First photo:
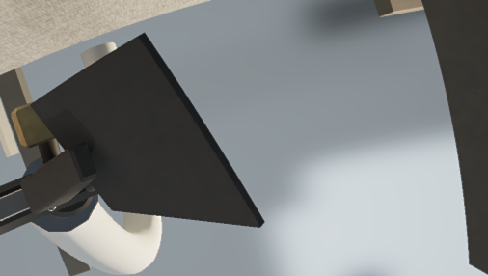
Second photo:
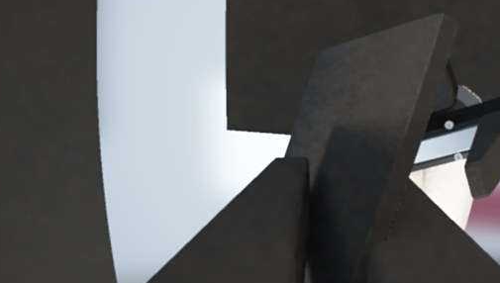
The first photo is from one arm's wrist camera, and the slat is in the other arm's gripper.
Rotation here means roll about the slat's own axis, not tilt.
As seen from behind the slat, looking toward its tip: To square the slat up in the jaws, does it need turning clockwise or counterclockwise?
Counterclockwise
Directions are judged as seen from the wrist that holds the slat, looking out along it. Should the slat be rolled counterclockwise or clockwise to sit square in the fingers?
Counterclockwise
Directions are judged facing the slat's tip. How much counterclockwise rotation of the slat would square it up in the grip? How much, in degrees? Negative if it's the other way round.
-19
